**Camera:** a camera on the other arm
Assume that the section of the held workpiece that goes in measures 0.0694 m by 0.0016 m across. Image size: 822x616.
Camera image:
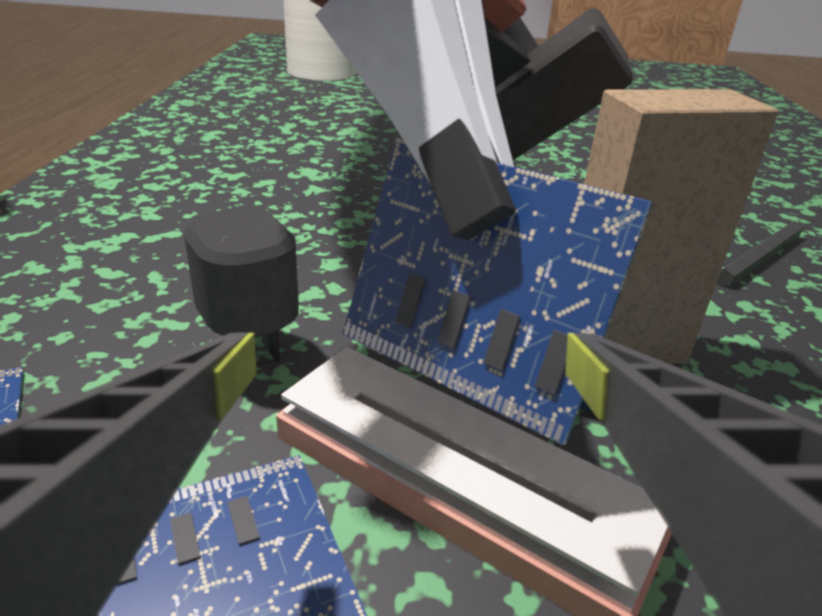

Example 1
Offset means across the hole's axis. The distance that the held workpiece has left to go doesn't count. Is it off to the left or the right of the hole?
left
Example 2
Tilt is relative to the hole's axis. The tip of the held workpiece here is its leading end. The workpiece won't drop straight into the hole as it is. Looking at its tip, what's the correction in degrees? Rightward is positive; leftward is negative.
+10.4°
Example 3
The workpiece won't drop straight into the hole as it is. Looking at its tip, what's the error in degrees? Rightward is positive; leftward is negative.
-10.4°
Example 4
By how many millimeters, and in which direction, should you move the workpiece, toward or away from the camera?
5.3 mm toward the camera
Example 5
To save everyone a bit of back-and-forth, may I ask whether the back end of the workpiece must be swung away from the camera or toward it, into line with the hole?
Toward
